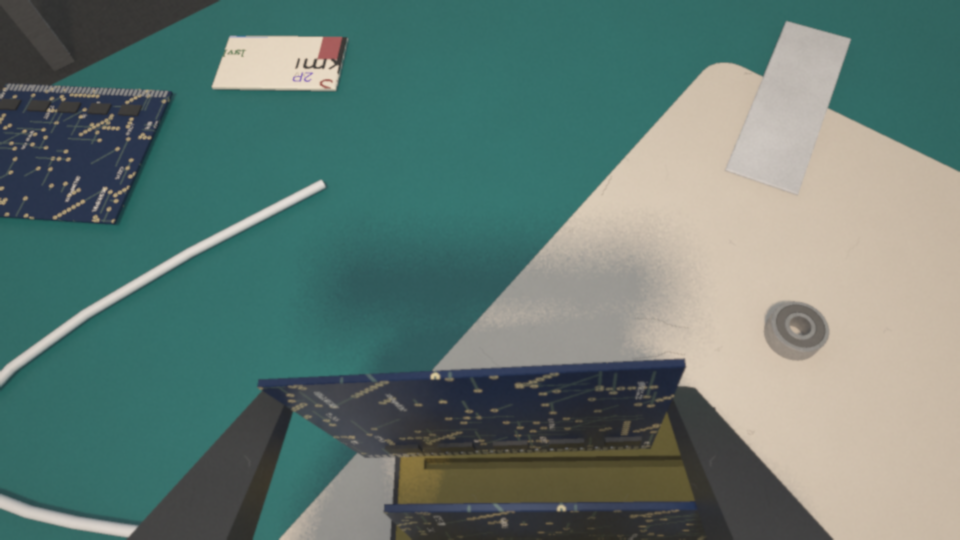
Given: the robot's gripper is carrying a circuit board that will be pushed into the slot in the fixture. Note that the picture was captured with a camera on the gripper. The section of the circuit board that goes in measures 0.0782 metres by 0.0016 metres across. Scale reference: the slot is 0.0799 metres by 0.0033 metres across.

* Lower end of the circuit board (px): (504, 450)
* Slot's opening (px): (560, 462)
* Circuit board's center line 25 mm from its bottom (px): (493, 429)
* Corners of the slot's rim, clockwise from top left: (425, 458), (697, 455), (699, 466), (424, 469)
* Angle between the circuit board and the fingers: 57 degrees
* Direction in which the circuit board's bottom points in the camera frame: [0.14, 0.45, 0.88]
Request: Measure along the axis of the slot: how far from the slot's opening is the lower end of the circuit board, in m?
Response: Can't tell exactly when looking along the axis: probably 0.000 to 0.019 m. A side view would help.
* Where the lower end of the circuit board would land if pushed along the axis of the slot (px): (504, 462)
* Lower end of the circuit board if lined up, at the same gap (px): (563, 450)
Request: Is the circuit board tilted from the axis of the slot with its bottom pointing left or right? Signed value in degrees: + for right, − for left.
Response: 5
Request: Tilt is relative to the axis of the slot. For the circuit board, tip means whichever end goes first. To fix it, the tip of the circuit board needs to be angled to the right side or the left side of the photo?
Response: It needs to be angled to the left side.
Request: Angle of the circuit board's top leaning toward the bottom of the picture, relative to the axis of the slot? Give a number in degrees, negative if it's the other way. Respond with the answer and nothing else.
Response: 2
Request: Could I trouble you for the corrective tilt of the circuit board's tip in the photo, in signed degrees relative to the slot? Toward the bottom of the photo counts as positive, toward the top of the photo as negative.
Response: +2°
